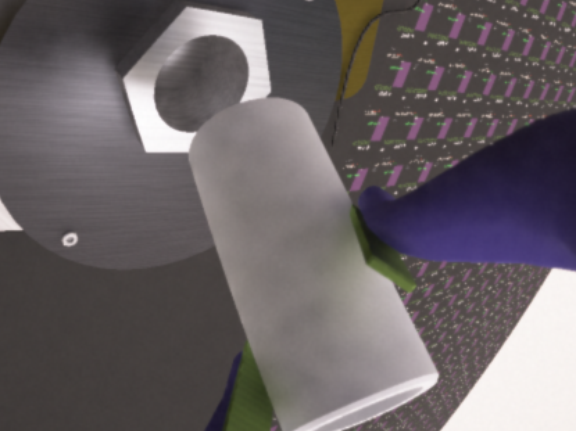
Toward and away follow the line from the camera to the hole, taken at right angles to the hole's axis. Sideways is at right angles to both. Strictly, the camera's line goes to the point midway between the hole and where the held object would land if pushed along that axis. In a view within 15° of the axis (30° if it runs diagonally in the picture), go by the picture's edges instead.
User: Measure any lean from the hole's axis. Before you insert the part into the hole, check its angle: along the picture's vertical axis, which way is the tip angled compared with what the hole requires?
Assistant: Up
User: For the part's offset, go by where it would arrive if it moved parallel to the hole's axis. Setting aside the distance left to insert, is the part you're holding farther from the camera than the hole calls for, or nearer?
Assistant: Nearer
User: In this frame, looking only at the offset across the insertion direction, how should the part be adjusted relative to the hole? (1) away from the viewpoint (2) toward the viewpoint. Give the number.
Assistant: 1
